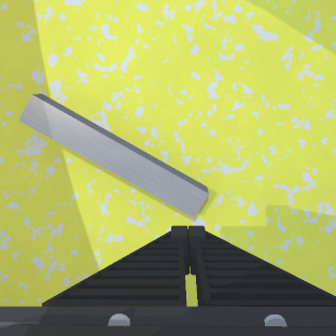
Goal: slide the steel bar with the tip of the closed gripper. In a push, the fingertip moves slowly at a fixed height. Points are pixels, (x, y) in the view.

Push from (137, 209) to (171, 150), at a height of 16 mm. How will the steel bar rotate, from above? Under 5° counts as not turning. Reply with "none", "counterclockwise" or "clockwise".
counterclockwise
